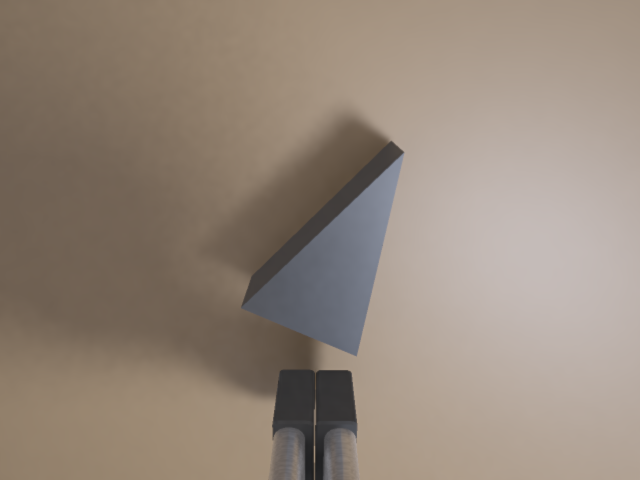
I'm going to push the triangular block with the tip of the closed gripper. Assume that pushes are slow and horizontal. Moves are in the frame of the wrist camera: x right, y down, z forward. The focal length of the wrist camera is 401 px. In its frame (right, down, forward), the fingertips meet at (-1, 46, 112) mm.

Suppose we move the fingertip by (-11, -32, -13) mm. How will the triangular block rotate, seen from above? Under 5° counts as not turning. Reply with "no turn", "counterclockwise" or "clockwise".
clockwise
